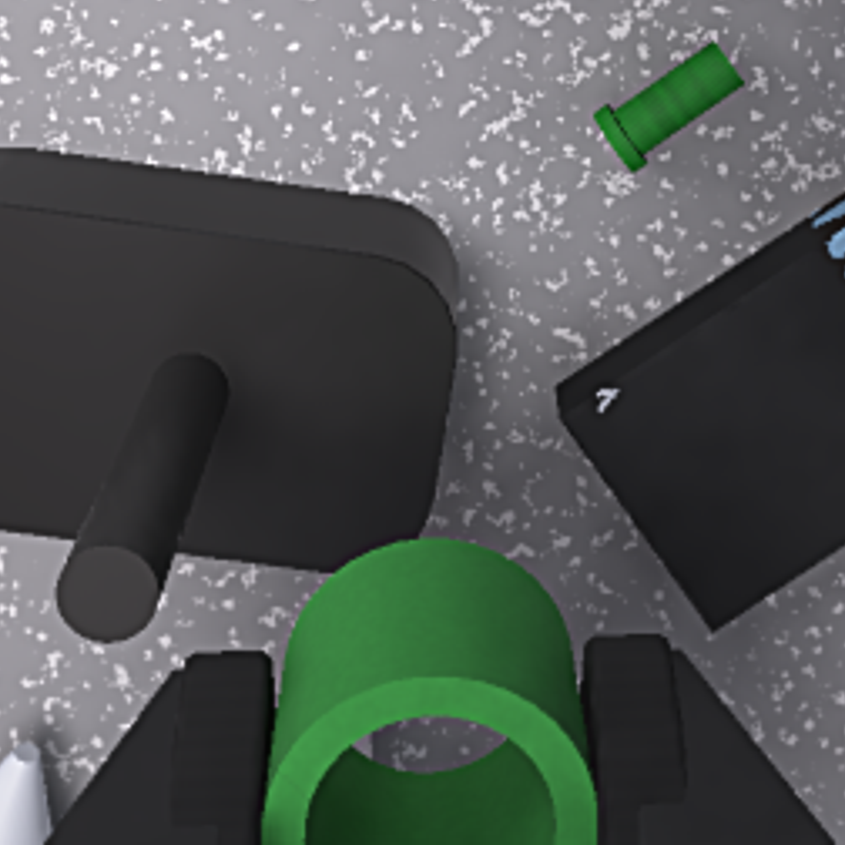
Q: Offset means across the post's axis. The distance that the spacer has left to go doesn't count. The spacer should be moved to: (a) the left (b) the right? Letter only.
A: a
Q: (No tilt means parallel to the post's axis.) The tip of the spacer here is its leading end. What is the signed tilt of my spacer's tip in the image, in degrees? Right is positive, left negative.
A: -2.1°
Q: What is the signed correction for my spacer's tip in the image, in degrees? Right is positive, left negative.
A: 2.1°
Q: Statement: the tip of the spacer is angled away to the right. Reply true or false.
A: false
